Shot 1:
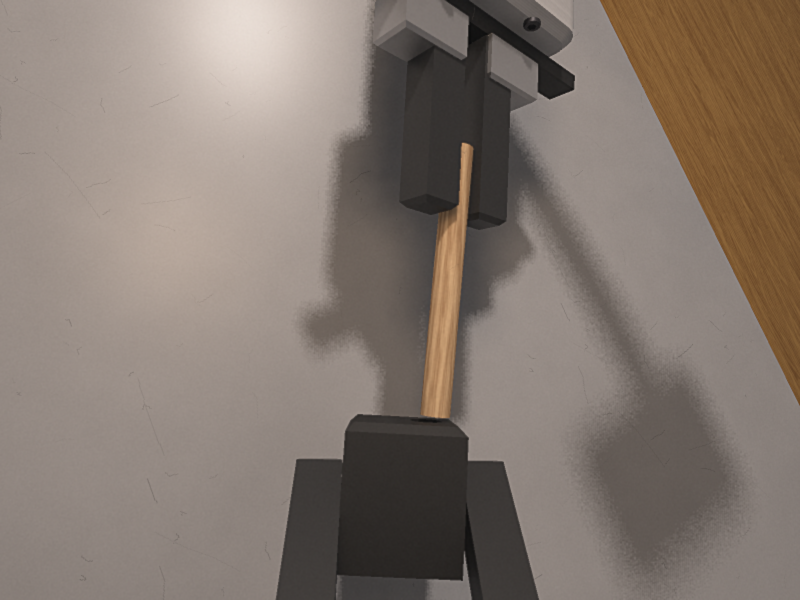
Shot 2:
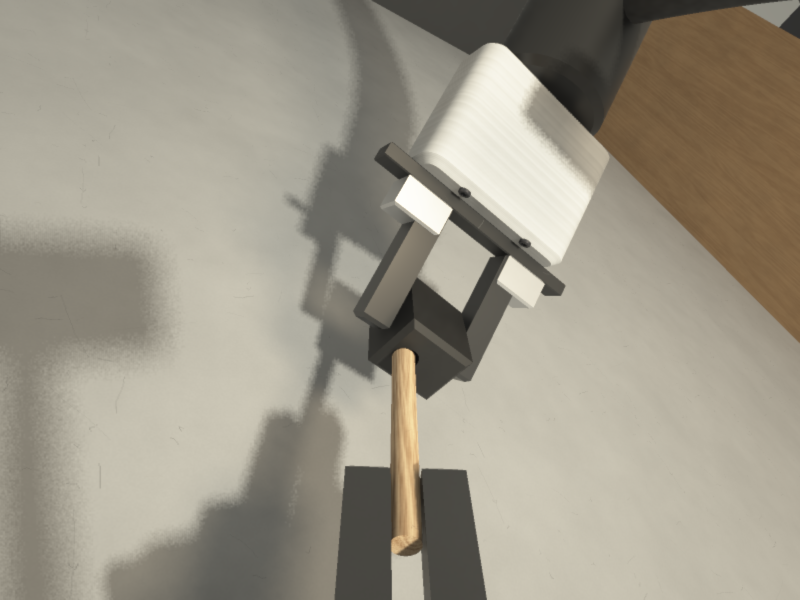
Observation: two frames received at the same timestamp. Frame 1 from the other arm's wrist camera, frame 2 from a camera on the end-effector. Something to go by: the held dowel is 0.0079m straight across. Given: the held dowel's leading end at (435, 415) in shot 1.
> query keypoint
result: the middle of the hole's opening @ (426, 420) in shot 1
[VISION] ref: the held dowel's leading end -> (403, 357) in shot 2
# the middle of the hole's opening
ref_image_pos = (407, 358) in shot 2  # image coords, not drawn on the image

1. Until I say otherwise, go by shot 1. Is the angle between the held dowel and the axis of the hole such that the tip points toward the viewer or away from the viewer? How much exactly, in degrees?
Away, 0.6°

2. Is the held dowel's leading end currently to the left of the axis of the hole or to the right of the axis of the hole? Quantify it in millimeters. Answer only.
Right, 2.3 mm

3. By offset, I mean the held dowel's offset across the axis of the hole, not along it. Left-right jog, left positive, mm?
2.3 mm

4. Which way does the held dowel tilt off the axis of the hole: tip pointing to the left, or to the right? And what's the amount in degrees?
Left, 2.4°
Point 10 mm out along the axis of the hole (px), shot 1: (428, 382)
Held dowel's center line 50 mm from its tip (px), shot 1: (451, 230)
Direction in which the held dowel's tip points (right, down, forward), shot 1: [-0.10, 0.99, -0.11]
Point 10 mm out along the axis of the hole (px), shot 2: (408, 377)
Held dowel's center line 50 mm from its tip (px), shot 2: (404, 468)
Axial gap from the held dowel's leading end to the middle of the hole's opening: 1.5 mm
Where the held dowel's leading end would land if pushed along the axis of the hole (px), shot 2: (403, 355)
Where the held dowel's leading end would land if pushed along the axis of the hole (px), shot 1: (434, 421)

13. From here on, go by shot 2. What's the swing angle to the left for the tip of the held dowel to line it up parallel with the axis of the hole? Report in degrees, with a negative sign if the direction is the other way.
1.1

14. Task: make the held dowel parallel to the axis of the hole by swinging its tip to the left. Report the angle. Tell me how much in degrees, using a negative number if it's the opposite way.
1.1
